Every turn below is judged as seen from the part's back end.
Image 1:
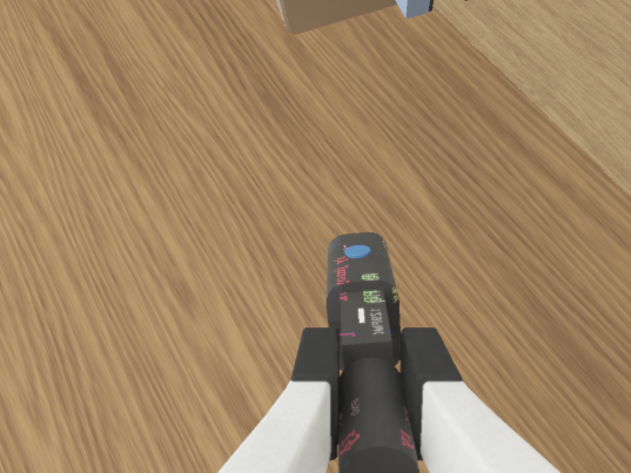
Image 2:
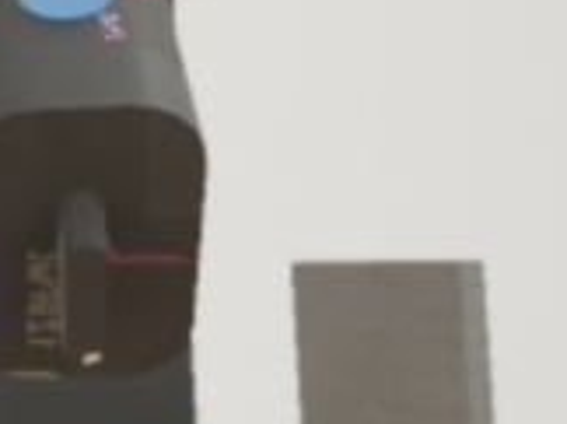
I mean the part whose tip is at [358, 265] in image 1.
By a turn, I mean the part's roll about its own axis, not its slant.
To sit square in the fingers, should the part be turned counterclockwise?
no
